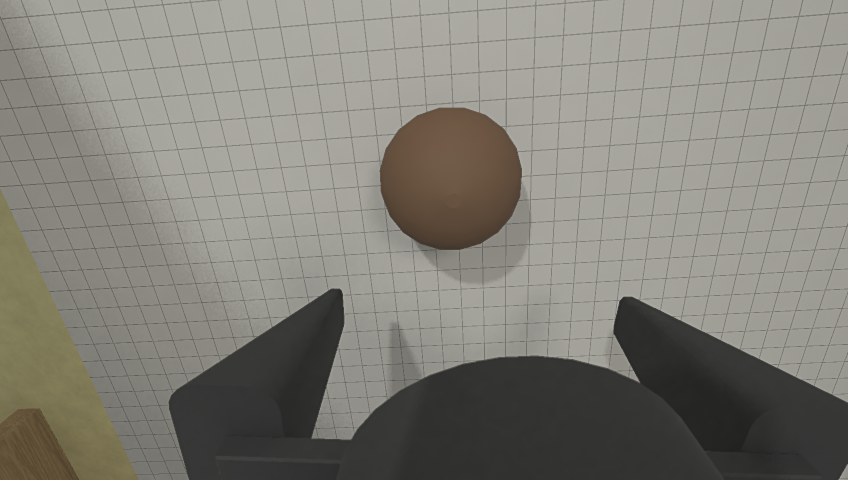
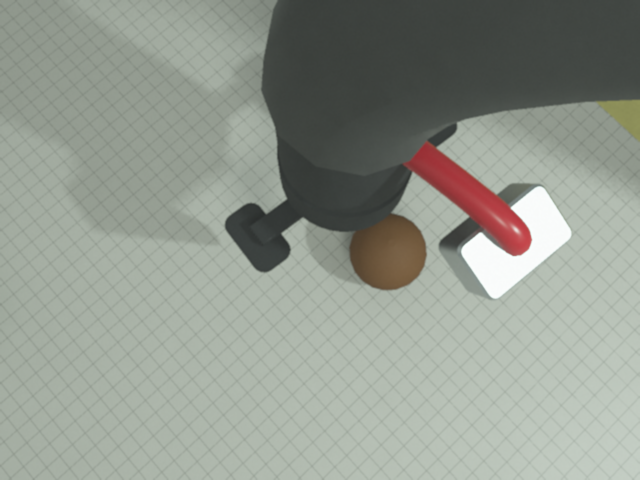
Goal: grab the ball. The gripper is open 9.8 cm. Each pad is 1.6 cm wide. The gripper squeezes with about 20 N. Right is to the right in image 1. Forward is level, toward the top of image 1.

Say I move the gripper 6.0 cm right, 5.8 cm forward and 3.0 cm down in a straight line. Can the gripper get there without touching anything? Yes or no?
No
